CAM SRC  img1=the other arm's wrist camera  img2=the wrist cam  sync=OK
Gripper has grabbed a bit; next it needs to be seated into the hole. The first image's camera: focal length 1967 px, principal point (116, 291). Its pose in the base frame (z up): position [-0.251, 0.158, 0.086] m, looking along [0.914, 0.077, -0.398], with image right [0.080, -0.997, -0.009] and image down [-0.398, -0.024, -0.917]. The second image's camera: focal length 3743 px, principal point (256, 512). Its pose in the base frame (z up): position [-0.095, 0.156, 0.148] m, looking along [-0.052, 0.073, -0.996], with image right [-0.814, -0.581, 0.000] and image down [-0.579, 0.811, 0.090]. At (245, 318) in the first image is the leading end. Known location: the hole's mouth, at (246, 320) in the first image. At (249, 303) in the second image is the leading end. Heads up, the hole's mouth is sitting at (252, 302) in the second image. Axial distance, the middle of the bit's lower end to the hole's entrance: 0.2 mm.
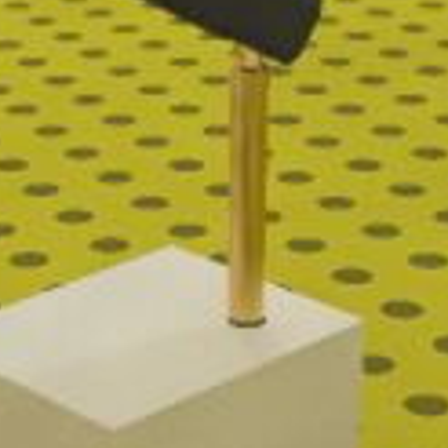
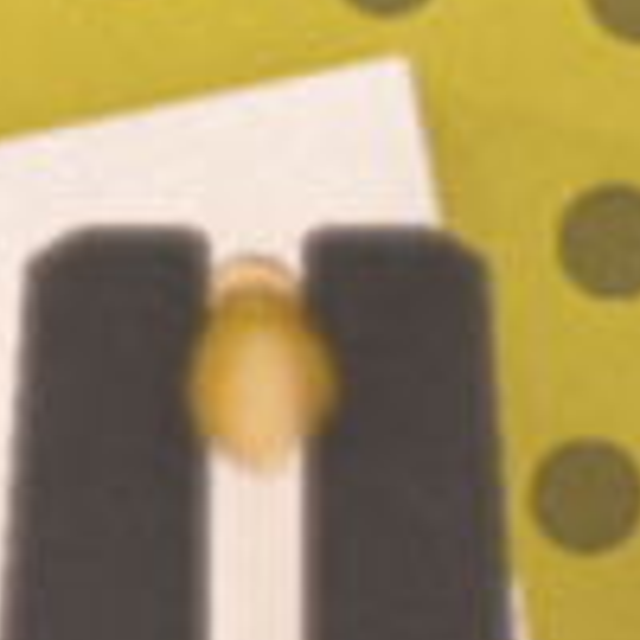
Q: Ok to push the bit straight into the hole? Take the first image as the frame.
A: Yes. It's lined up and straight, so slide it straight in.
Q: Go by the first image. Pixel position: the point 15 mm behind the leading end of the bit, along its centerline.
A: (248, 153)
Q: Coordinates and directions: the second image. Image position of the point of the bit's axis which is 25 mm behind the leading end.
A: (255, 341)
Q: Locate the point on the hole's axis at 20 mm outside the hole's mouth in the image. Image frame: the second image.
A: (251, 324)
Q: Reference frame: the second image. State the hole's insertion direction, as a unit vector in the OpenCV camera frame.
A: [0.00, -0.09, 1.00]
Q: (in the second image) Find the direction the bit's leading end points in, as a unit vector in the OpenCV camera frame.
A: [-0.01, -0.10, 1.00]
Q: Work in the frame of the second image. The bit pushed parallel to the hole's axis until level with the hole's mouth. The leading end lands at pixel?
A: (249, 303)
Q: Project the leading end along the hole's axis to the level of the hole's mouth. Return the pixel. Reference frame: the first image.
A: (245, 319)
